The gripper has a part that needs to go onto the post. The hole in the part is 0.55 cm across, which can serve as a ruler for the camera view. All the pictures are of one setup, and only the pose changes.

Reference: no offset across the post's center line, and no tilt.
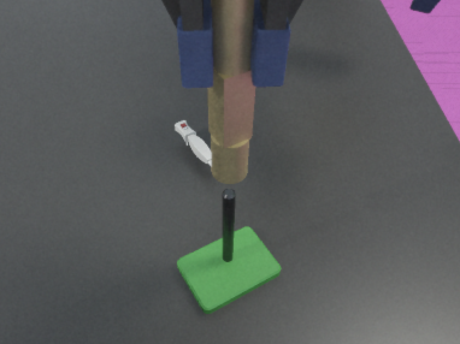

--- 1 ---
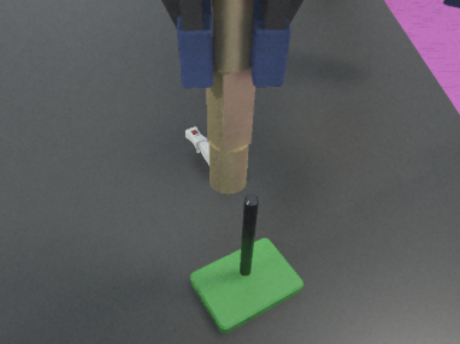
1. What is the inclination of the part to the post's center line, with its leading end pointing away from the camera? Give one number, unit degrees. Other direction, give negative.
-6
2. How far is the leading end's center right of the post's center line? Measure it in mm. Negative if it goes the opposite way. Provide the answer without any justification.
-8.7
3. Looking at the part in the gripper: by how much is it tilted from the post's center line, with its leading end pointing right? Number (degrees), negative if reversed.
0
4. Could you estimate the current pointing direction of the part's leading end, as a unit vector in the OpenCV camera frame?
[-0.02, 0.73, 0.68]

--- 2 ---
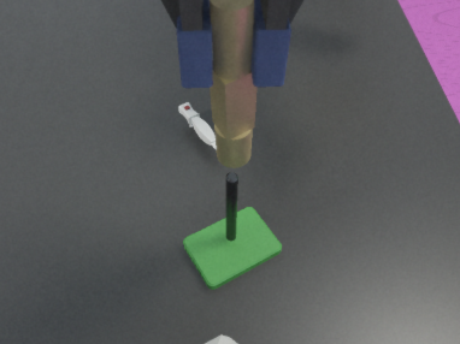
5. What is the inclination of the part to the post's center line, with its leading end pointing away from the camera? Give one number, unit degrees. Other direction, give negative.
8
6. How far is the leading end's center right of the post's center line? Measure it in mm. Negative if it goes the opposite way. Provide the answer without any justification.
0.6
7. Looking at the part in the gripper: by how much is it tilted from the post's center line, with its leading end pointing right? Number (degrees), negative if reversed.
1
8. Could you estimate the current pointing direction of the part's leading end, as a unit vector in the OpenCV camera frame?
[0.03, 0.46, 0.89]

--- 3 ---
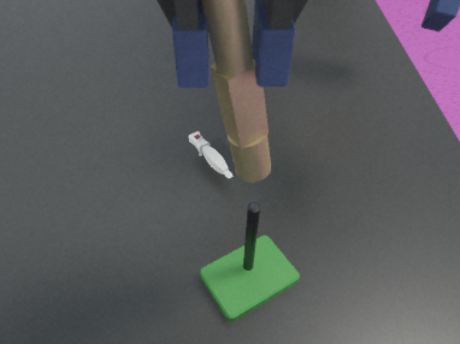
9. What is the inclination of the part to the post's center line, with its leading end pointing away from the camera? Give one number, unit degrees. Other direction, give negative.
2
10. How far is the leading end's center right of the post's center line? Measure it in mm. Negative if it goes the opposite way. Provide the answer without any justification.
-1.6
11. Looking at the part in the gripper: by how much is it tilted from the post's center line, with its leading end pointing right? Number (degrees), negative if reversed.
10
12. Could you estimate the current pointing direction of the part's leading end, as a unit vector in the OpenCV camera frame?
[0.18, 0.61, 0.77]
